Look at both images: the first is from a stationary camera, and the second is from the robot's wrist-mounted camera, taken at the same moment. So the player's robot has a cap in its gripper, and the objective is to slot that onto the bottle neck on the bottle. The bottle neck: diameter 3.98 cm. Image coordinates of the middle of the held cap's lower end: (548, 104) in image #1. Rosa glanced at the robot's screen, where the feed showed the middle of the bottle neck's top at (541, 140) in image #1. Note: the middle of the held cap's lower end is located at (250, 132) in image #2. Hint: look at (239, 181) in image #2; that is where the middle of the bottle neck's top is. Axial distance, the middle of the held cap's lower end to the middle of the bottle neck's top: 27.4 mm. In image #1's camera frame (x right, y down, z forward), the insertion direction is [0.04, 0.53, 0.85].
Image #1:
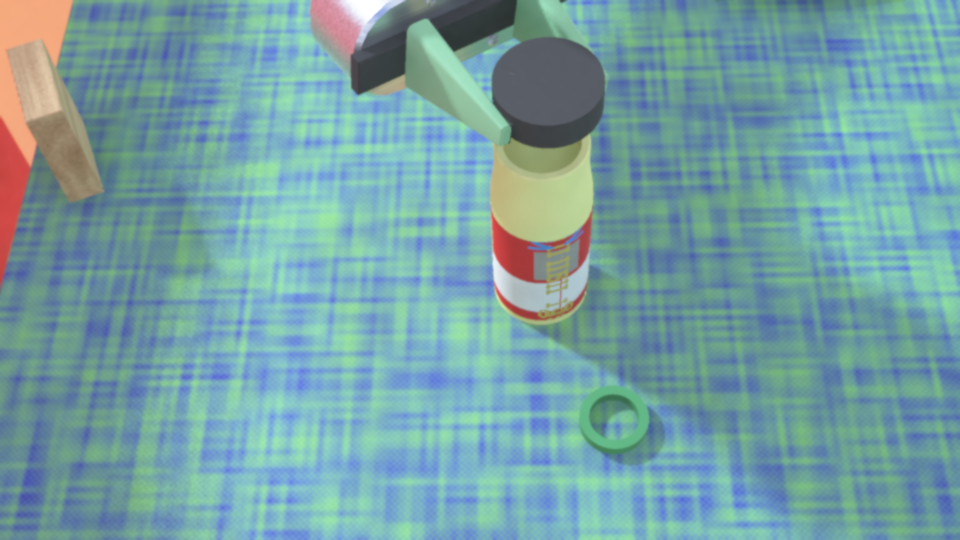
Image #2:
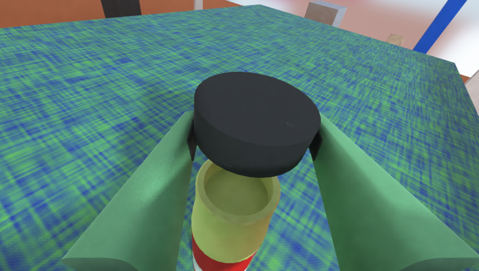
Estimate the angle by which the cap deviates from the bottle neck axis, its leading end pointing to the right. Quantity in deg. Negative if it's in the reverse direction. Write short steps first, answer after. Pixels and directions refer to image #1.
Leading end at (548, 104)
10 mm back along its center line: (548, 87)
If it were straight, that would be at (548, 87)
The difference has a component of 0.3 px to the left
At about 2.64 px/mm, that's 0.3 / 2.64 = 0.1 mm
Its back end leans asin(0.1 / 10) = 1° that way, so its leading end points to the right
Final answer: 1
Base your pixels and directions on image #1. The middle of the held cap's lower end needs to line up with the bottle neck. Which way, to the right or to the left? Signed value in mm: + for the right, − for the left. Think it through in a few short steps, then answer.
Leading end at (548, 104), bottle neck at (541, 140)
Gap along the axis ≈ 27.4 mm
Pushed straight on, it lands at (547, 147)
Its miss has a component of 5.7 px to the right
Scale that way ≈ 2.47 px/mm
Offset = 5.7 / 2.47 = 2.3 mm
Final answer: -2.3
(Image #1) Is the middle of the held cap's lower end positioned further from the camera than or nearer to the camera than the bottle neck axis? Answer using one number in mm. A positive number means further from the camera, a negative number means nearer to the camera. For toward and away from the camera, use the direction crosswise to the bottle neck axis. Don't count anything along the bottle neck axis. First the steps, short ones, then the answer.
Image #1: leading end at (548, 104), bottle neck at (541, 140)
Image #2: leading end at (250, 132), bottle neck at (239, 181)
Let g be the gap along the axis, d the offset away from image #1's camera, and s the offset to the right in image #1
s ≈ 2.3 mm
In image #1 it looks 14.0 mm out along the axis: 0.61 g + 0.79 d = 14.0
In image #2 it looks 19.2 mm out along the axis: 0.58 g - 0.73 d + 0.37 s = 19.2
Solving: g = 27.4 mm, d = -3.4 mm
Final answer: -3.4
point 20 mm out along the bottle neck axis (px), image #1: (542, 109)
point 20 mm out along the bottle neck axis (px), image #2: (246, 152)
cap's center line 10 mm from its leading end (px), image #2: (255, 111)
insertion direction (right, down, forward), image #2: [-0.14, 0.73, 0.67]
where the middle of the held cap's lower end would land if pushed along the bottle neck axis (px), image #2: (240, 174)
